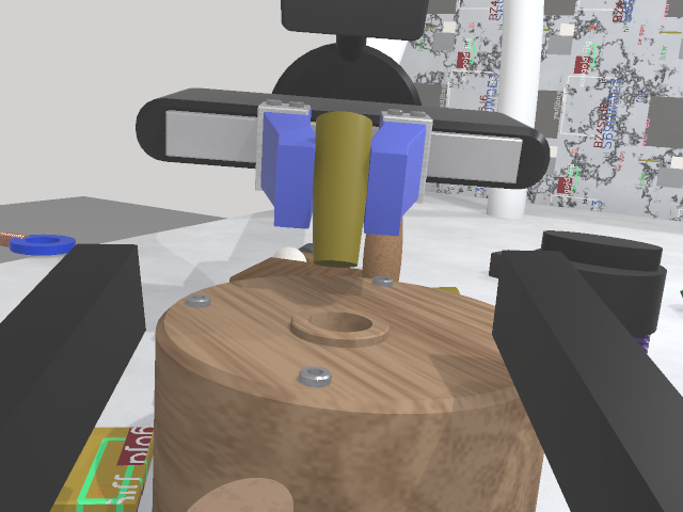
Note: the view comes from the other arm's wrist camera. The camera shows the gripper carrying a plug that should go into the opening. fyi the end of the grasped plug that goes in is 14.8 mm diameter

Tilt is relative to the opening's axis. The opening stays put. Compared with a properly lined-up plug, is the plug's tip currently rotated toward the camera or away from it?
The tip is rotated 21° toward the camera.
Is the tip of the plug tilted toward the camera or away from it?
toward
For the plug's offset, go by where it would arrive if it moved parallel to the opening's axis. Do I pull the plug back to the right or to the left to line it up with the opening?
right
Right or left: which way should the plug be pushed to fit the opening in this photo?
It should be pushed to the right.
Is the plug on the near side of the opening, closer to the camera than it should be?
No
